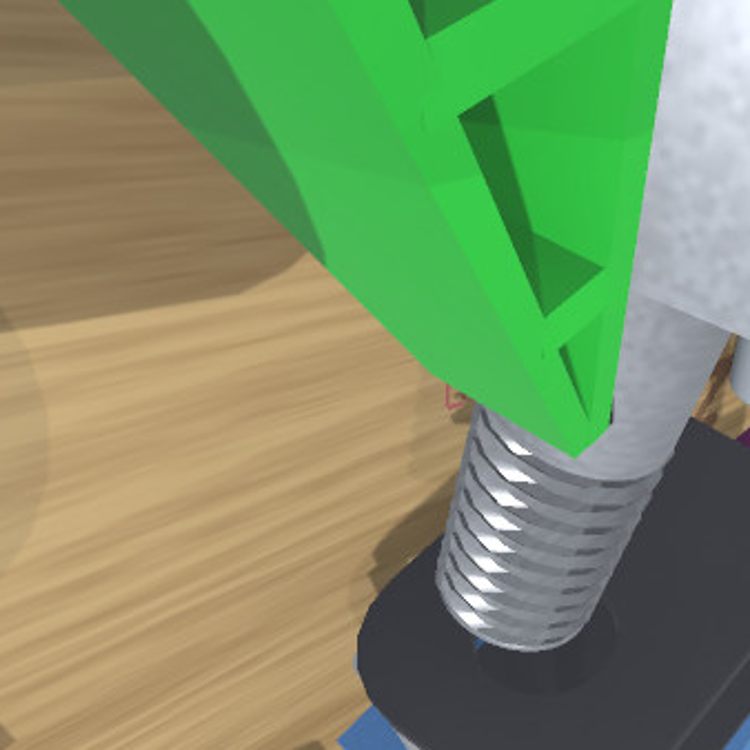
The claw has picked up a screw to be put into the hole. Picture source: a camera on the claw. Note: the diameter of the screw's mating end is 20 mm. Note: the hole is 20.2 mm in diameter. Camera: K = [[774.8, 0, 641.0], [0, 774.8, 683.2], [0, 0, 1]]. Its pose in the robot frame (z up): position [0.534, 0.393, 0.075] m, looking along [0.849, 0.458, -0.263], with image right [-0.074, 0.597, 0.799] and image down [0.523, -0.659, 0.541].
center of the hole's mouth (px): (545, 630)
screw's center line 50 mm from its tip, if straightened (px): (420, 173)
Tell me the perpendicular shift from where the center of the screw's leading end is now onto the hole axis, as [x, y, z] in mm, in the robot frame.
[-0.2, 2.3, 1.5]
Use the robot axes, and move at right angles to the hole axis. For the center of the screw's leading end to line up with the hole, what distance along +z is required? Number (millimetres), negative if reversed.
2
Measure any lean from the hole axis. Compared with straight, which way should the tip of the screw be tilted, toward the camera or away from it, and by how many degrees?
Away from the camera, 2°
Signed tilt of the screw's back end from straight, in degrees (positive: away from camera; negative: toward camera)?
+2°
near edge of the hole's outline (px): (558, 693)
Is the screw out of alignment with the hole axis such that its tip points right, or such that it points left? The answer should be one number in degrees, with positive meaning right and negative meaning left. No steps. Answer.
-21
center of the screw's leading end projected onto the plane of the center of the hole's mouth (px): (525, 636)
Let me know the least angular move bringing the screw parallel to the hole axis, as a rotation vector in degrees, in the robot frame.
[1, -11, 18]
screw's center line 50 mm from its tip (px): (666, 176)
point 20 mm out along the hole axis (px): (528, 540)
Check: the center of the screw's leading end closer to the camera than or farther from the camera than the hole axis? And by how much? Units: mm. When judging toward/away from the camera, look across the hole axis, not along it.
0 mm
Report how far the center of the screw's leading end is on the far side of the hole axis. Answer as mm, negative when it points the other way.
0
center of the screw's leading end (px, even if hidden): (515, 590)
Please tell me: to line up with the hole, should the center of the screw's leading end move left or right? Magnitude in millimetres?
right, 3 mm
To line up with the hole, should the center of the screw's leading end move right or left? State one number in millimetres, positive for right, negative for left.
3
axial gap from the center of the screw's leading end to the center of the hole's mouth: 11 mm
